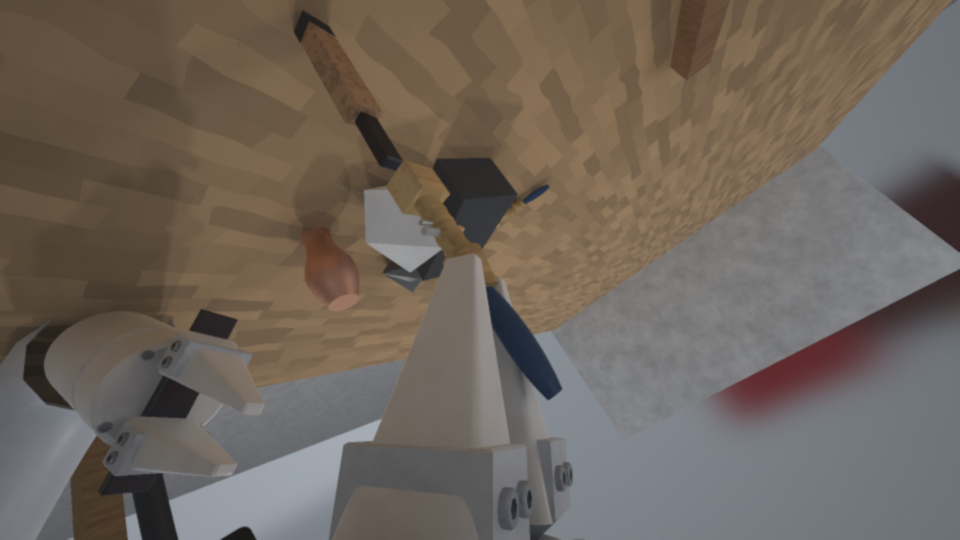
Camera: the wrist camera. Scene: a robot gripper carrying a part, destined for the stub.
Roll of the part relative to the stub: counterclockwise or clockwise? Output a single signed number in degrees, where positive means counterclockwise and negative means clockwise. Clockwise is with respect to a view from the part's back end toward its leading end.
-1

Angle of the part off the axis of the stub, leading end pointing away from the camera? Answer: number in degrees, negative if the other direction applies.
-3

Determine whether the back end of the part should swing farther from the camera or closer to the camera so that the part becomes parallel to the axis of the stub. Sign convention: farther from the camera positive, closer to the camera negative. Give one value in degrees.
-3

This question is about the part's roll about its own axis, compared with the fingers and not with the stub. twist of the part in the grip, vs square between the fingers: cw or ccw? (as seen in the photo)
ccw

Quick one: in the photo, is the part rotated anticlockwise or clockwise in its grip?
It's rotated anticlockwise in its grip.

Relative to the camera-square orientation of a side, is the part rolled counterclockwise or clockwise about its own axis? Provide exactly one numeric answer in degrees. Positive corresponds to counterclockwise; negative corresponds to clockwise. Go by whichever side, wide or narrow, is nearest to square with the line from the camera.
30

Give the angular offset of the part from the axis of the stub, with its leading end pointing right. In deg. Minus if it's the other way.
-2

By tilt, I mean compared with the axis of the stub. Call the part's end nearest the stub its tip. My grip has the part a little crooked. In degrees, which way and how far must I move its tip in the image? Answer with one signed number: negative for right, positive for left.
-2°

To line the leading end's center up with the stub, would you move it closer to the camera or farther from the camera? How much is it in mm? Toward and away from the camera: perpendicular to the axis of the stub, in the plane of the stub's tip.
3.4 mm farther
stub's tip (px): (392, 164)
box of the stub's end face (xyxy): [383, 158, 401, 170]
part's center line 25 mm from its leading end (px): (447, 234)
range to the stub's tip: 13.0 cm
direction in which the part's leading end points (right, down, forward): [-0.53, -0.79, 0.31]
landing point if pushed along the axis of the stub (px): (395, 154)
